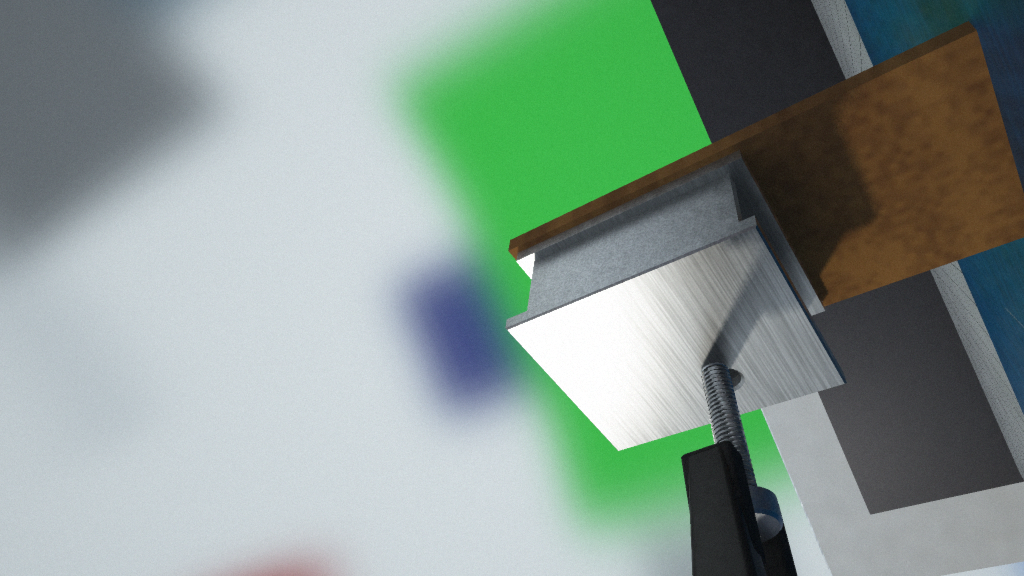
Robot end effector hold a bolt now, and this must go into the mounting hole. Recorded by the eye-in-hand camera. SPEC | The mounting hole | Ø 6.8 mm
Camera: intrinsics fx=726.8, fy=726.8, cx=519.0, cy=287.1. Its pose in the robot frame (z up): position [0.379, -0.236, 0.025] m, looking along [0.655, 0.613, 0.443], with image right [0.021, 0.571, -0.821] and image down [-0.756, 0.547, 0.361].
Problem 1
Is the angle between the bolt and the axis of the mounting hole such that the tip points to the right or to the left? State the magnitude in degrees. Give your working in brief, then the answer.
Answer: Tip at (714,371)
10 mm back along its center line: (722,409)
If it were straight, that would be at (719,409)
The difference has a component of 3.6 px to the right
At about 5.21 px/mm, that's 3.6 / 5.21 = 0.7 mm
Its back end leans asin(0.7 / 10) = 4° that way, so its tip points to the left
So: Left, 4 deg
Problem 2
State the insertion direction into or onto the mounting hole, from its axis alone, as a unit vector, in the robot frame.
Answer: [0.99, 0.14, 0.00]
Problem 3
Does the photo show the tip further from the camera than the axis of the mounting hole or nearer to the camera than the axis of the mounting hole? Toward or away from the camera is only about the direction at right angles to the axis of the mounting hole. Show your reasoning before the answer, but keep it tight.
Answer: Tip at (714,371), mounting hole at (724,380)
Gap along the axis ≈ 0.3 mm
Pushed straight in, it lands at (714,370)
Its miss has a component of 11.5 px nearer to the camera
Scale that way ≈ 3.15 px/mm
Offset = 11.5 / 3.15 = 3.7 mm
So: Nearer
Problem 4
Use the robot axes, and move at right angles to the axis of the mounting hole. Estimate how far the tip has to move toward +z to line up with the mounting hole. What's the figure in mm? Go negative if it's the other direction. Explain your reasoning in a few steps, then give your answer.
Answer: Move to the right ≈ 1.8 mm, along [-0.05, 0.33, -0.94]
Move further from the camera ≈ 3.6 mm, along [-0.14, 0.93, 0.33]
z: 1.8 × -0.94 + 3.6 × 0.33 = -0.5 mm
So: -0.5
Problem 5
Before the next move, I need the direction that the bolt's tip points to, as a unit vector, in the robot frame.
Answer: [0.99, 0.12, 0.06]
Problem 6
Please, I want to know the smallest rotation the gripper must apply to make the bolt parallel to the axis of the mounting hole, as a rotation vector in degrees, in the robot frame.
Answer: [-1, 4, 1]
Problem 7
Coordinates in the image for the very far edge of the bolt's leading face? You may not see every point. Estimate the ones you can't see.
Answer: (715,380)
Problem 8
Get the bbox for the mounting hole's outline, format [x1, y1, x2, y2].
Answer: [708, 370, 741, 391]
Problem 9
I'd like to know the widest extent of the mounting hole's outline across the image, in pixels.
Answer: 33 px
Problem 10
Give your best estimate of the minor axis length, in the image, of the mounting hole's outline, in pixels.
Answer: 21 px
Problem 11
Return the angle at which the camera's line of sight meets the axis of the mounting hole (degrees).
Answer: 50 deg
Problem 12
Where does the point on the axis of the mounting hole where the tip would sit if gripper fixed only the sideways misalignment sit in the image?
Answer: (725,381)
